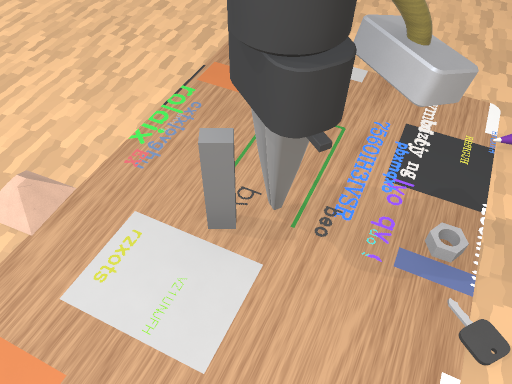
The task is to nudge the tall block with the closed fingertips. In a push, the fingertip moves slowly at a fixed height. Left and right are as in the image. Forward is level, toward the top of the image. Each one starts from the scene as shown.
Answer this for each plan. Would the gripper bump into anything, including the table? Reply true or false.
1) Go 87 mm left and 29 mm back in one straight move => true
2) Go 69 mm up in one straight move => false
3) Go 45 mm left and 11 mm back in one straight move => true
